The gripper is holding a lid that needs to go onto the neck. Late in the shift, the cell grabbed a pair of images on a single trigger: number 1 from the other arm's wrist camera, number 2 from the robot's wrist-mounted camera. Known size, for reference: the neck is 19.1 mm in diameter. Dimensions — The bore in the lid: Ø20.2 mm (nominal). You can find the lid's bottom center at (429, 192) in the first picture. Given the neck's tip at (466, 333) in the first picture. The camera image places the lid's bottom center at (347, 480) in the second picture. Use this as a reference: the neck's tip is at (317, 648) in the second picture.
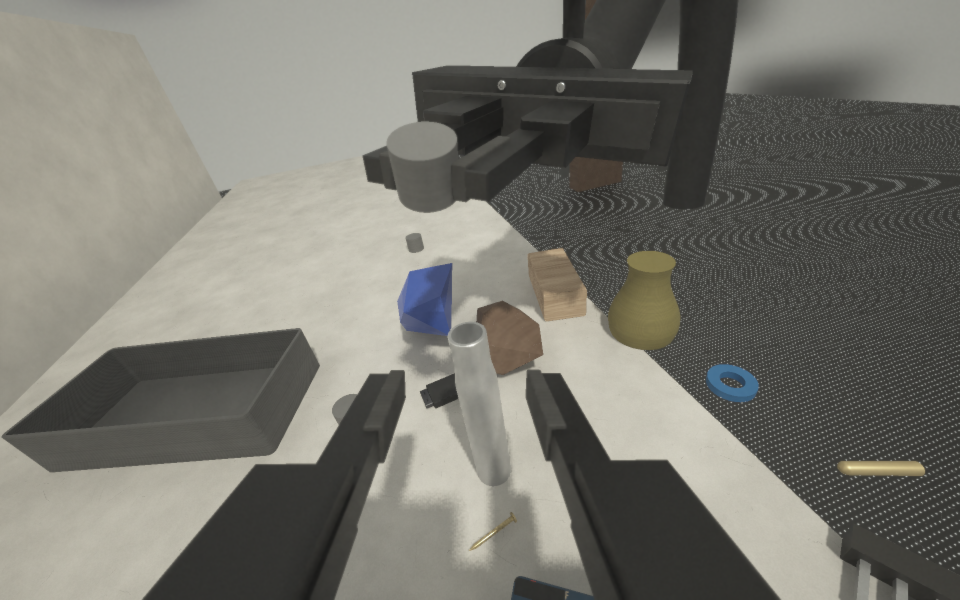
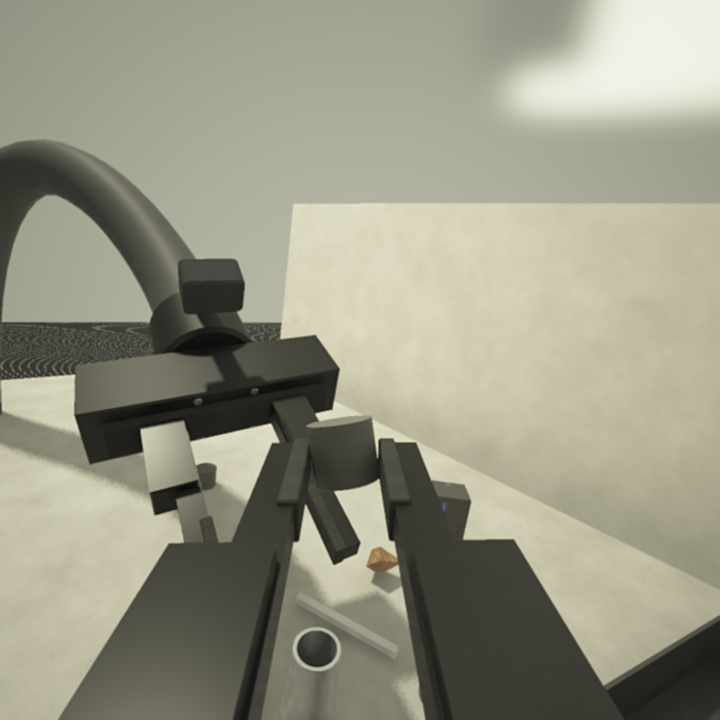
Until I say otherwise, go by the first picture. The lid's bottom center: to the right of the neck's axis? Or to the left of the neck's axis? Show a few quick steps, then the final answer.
Bottom at (429, 192), neck at (466, 333)
Gap along the axis ≈ 70.3 mm
Pushed straight on, it lands at (459, 335)
Its miss has a component of 7.2 px to the left
Scale that way ≈ 2.06 px/mm
Offset = 7.2 / 2.06 = 3.5 mm
Answer: left

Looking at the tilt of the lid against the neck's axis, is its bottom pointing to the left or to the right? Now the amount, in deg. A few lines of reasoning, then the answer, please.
Bottom at (429, 192)
20 mm back along its center line: (422, 143)
If it were straight, that would be at (417, 136)
The difference has a component of 3.7 px to the right
At about 2.94 px/mm, that's 3.7 / 2.94 = 1.3 mm
Its top leans asin(1.3 / 20) = 4° that way, so its bottom points to the left
Answer: 4 degrees left

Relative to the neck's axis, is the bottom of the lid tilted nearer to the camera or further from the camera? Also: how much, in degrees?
21 degrees further
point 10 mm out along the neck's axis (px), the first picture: (463, 316)
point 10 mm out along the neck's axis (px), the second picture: (320, 626)
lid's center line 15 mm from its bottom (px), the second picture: (341, 438)
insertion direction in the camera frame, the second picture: [-0.14, 0.97, 0.22]
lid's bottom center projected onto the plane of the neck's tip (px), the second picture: (324, 642)
